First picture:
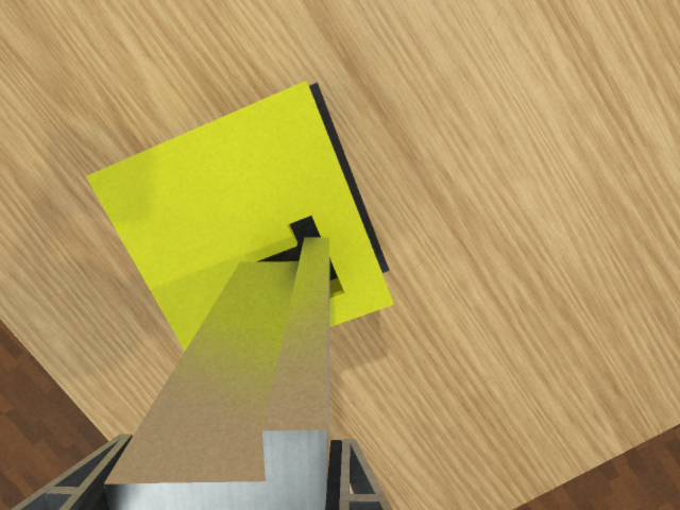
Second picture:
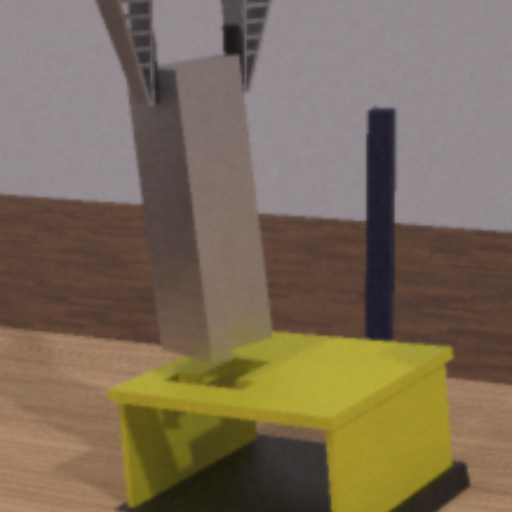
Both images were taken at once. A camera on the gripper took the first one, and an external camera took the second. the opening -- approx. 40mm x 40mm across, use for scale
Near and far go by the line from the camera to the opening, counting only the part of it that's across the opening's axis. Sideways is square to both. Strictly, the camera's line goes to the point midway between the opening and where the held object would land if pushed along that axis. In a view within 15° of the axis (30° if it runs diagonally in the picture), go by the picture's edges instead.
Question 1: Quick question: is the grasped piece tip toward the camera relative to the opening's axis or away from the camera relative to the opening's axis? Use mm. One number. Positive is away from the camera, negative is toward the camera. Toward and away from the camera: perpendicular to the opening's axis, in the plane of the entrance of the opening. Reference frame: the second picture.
0

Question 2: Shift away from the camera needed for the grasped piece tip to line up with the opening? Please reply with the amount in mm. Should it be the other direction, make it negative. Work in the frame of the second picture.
0

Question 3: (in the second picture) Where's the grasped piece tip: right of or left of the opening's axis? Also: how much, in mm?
0 mm

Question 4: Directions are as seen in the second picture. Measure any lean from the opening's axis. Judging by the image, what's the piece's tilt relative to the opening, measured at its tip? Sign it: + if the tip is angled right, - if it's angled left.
2°

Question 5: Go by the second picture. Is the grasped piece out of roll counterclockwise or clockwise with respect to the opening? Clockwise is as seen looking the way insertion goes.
Clockwise

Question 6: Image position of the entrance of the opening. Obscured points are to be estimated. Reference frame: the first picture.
(288, 270)

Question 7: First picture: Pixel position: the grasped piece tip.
(285, 280)

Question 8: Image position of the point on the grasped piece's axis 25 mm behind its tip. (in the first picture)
(279, 303)

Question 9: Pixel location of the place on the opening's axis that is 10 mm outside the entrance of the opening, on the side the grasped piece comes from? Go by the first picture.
(285, 277)

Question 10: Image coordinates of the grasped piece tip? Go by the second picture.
(224, 345)

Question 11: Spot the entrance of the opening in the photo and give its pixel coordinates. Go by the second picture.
(227, 372)

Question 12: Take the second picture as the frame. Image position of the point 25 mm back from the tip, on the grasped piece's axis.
(216, 287)

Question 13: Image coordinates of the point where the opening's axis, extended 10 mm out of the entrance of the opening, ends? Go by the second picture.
(225, 349)

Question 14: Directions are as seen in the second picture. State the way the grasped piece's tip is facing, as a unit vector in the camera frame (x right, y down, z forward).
[0.13, 0.98, 0.12]

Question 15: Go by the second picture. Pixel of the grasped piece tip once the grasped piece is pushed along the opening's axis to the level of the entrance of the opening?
(226, 372)

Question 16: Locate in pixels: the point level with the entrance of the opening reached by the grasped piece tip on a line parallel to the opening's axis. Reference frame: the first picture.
(289, 271)
